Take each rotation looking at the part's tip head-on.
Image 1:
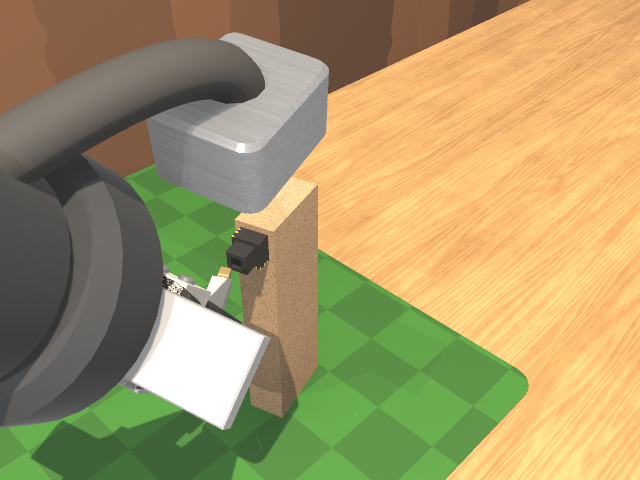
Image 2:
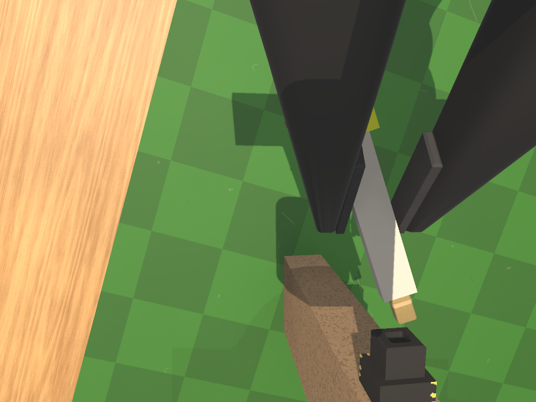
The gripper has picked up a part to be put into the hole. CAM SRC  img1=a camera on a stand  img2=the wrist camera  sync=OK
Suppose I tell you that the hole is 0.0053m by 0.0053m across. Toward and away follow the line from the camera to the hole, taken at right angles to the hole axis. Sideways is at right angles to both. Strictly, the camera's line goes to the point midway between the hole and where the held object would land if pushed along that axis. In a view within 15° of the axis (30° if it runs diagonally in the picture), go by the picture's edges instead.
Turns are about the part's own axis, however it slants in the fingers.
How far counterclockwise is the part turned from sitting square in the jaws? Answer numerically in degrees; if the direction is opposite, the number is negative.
0
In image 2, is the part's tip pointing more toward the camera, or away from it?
Away
